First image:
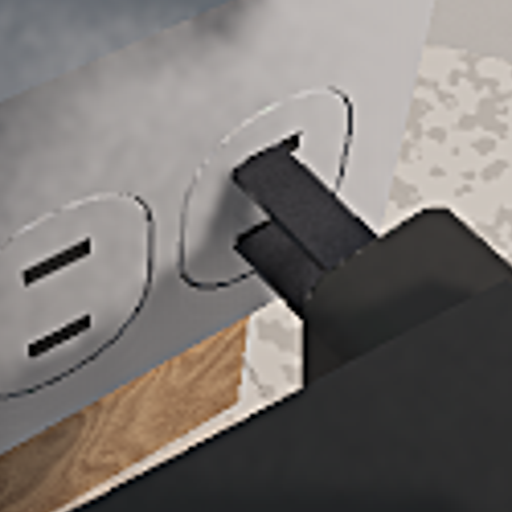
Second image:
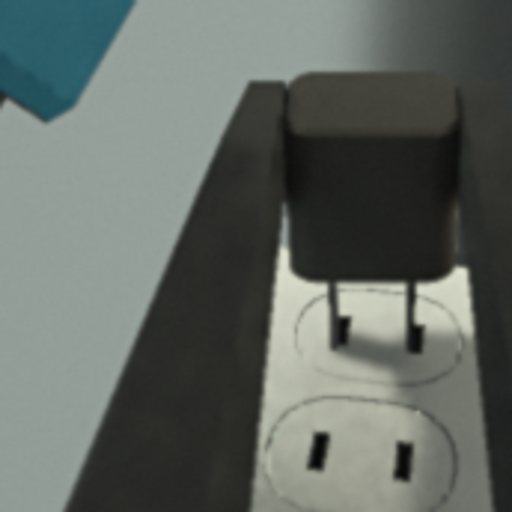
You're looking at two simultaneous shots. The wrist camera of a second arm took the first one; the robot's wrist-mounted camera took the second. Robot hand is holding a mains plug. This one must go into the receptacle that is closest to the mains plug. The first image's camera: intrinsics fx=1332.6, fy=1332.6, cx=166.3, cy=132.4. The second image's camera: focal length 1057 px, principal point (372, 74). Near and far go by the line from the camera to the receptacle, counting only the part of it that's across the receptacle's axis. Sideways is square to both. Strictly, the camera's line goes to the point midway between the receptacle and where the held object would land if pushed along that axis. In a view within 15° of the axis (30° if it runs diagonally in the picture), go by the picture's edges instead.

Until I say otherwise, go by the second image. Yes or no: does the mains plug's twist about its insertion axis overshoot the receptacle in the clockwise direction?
No
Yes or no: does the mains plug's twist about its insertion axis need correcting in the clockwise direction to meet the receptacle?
Yes
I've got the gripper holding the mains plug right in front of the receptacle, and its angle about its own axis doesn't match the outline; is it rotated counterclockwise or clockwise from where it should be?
It's rotated 6.1° counterclockwise from where it should be.
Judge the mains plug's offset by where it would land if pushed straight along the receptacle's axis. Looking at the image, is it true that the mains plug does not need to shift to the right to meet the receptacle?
No
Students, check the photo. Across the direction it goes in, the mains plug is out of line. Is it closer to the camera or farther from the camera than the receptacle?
Closer
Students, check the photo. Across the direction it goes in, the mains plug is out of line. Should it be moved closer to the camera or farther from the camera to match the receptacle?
Farther
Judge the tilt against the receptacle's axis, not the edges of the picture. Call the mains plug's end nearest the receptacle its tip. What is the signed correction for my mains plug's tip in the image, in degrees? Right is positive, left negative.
-2.7°
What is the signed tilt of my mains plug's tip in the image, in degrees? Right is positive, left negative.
2.7°
